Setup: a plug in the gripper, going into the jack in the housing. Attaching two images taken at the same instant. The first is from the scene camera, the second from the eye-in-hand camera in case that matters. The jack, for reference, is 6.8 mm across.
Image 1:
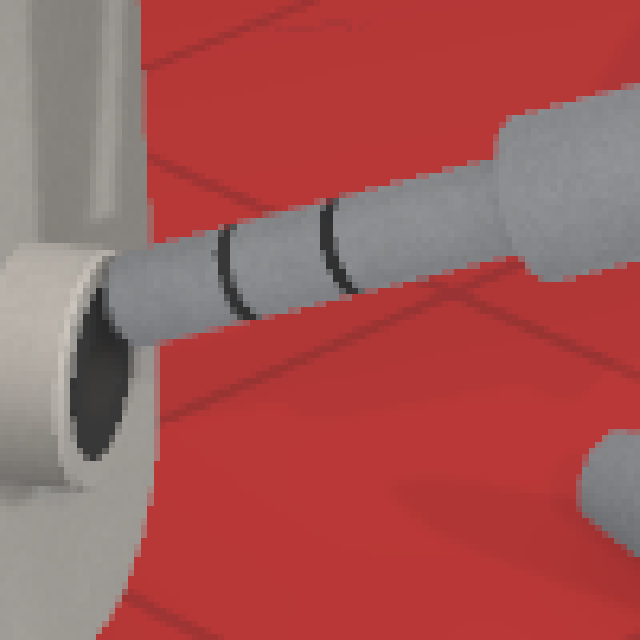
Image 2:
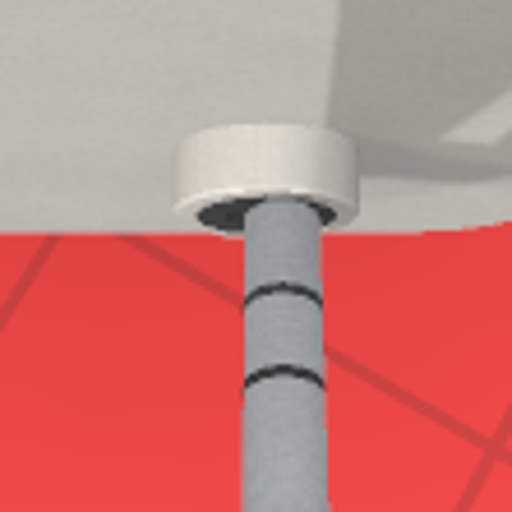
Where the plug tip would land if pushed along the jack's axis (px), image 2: [281, 202]
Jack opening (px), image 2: [266, 216]
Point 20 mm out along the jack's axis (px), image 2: [268, 454]
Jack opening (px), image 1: [101, 370]
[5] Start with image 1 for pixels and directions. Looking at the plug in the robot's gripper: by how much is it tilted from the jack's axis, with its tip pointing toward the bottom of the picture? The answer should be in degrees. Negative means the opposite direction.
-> 18
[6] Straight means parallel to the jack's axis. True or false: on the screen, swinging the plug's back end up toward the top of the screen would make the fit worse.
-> True
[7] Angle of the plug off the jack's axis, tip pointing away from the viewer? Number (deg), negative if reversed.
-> 10
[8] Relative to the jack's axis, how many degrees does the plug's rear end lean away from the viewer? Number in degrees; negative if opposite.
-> -10
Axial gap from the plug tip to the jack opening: 0.9 mm
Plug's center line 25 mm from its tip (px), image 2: [285, 486]
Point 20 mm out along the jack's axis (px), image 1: [394, 402]
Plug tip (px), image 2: [281, 213]
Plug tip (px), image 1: [118, 303]
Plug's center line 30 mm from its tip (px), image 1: [533, 199]
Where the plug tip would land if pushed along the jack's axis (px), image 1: [104, 302]
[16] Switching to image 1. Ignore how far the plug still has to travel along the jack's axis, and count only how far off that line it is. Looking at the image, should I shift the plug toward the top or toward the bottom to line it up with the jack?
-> Shift it toward the bottom of the image.
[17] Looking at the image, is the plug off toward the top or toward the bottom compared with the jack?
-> It's off toward the top of the image.
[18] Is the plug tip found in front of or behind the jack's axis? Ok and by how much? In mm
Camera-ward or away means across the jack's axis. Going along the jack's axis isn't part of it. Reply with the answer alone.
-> In front, 0.9 mm
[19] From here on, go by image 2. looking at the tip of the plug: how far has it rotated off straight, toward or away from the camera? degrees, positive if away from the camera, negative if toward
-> +20°
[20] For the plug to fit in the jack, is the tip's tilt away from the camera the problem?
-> Yes
